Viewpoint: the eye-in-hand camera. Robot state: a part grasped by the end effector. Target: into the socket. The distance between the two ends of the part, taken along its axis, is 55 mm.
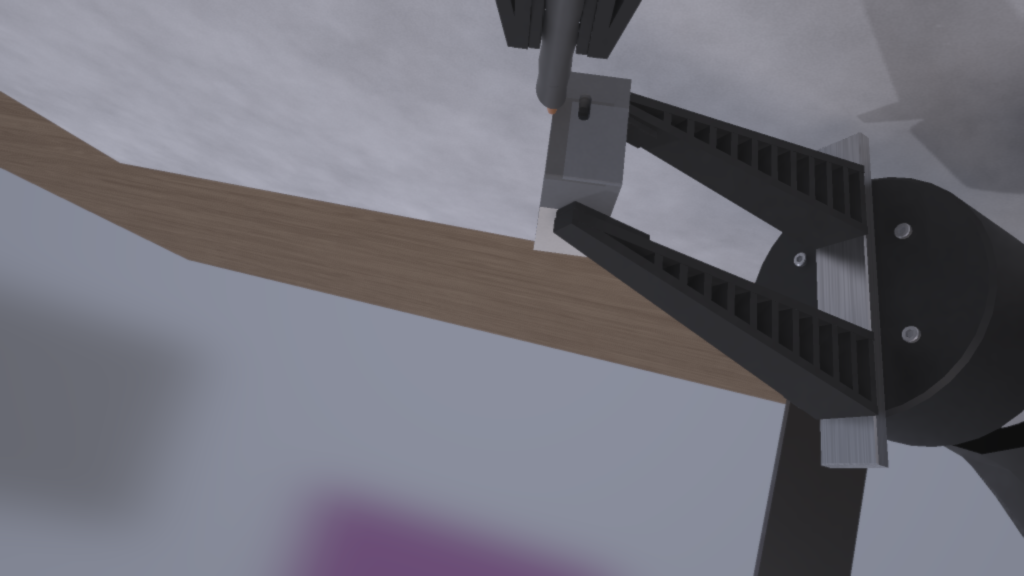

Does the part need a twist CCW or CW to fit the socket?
It needs a 22.3° twist CW.
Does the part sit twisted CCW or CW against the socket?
It sits twisted 22.3° CCW.
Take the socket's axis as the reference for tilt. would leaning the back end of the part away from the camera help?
yes
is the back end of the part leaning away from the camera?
no
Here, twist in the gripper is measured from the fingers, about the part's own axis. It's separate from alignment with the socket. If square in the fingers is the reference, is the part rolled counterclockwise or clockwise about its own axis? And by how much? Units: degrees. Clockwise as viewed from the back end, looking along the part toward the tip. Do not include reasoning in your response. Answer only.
22.3 degrees counterclockwise
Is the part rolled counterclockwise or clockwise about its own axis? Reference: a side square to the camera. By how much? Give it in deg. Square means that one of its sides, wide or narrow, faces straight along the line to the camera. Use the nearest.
22.8 degrees counterclockwise
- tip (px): (549, 102)
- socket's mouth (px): (584, 107)
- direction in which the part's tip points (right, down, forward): [-0.01, 0.24, 0.97]
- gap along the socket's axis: 1 mm
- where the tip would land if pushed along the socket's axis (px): (549, 103)
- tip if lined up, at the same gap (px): (585, 105)
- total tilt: 6.9 degrees
